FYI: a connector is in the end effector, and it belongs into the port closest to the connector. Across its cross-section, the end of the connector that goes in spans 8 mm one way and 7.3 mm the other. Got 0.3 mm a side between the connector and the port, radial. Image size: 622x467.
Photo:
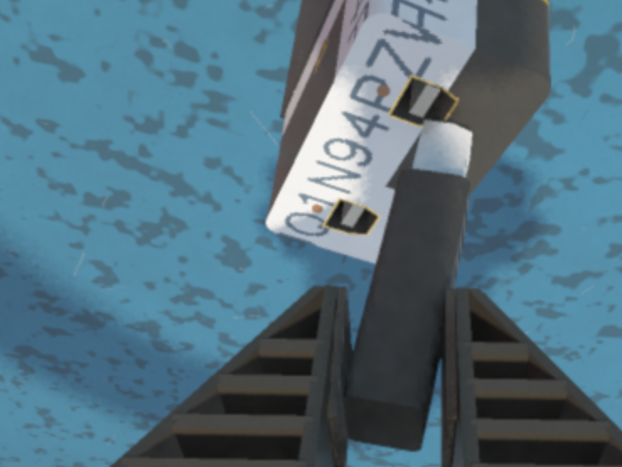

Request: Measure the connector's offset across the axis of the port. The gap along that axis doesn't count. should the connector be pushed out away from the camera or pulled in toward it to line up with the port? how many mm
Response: pulled in toward the camera, 3.8 mm

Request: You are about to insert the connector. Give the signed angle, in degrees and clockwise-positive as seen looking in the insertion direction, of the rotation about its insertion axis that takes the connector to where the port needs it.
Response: +24°

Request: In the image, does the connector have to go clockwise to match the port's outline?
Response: Yes.

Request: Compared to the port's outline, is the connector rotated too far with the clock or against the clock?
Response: against

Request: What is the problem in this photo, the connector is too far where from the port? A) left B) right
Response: B

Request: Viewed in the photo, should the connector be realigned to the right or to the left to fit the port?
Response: Left

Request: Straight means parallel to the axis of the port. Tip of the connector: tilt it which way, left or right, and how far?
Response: 7° to the left

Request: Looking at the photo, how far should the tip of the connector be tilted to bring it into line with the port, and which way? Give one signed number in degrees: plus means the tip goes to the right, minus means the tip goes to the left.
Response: -7°

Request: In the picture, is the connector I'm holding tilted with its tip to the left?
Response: No

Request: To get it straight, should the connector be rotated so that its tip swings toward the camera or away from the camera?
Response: Toward the camera

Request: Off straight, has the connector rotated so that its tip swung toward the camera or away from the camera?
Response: Away from the camera
